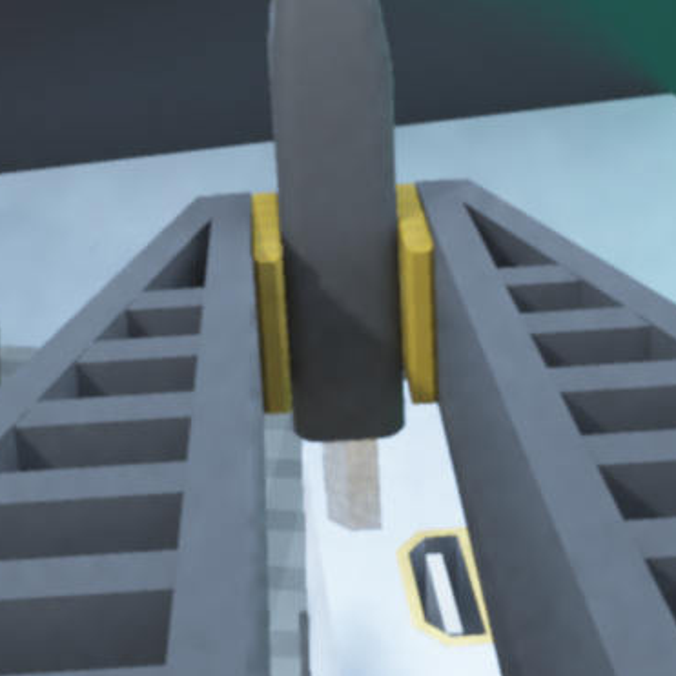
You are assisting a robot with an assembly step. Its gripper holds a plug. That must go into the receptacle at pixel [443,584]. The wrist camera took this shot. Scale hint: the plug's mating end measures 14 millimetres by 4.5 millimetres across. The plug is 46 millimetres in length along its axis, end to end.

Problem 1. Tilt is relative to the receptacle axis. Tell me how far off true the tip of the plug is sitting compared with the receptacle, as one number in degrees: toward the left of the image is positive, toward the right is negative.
-2°

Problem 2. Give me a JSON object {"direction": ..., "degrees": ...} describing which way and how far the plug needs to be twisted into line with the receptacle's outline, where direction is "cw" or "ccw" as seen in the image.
{"direction": "ccw", "degrees": 3}

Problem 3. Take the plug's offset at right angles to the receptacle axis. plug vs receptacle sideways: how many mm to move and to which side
8 mm, right

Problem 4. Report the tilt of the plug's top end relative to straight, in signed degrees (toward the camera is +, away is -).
-4°

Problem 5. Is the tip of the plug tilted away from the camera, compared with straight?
No

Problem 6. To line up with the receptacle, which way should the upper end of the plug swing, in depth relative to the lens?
Toward the lens
